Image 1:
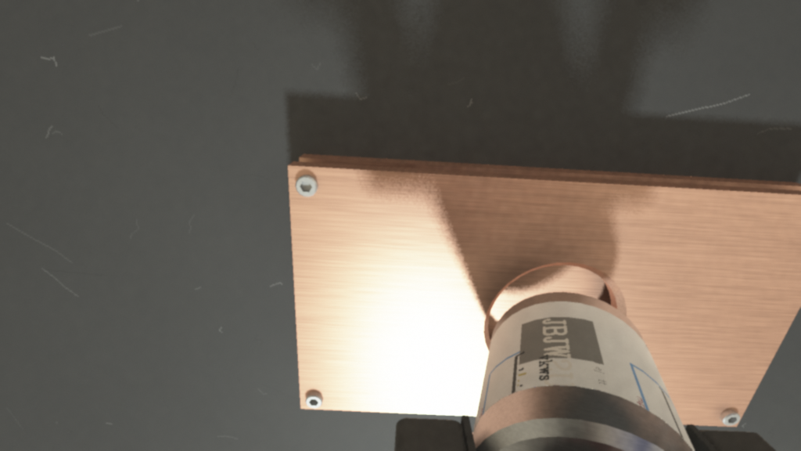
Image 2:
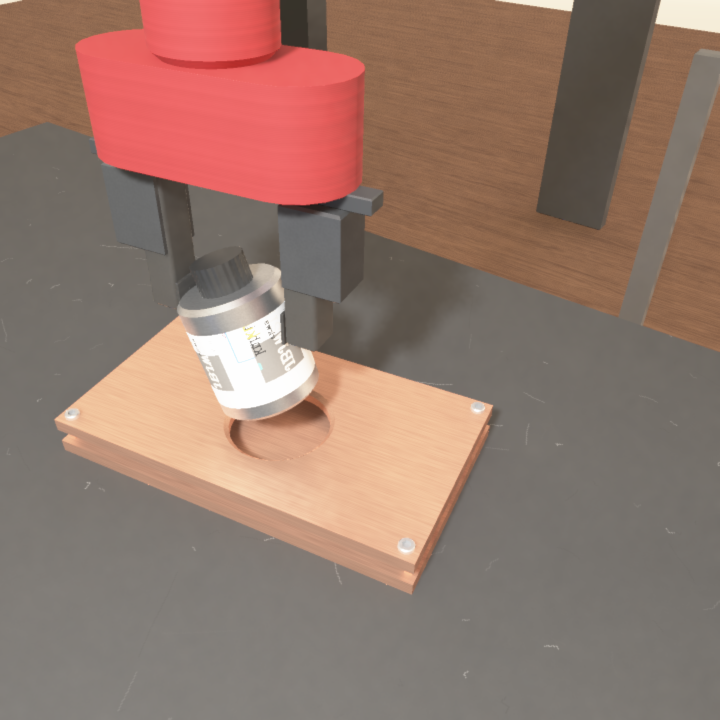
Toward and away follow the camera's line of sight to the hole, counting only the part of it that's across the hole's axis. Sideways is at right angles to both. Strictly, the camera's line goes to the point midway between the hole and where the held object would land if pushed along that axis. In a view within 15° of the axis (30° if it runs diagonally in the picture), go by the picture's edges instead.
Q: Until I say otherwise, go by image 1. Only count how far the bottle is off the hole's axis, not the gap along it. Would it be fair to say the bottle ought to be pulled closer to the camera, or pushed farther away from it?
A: pushed
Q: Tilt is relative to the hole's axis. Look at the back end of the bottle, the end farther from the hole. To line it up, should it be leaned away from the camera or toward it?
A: Away
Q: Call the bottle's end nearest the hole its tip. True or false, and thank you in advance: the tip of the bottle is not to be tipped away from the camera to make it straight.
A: True
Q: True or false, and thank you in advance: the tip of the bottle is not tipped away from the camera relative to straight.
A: False
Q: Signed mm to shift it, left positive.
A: -2 mm
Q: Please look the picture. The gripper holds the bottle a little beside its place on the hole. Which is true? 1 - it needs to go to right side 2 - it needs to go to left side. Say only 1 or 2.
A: 1
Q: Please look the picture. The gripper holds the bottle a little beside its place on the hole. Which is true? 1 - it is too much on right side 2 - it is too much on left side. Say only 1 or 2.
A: 2
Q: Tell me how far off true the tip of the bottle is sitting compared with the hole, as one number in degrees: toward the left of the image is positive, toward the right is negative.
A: -15°
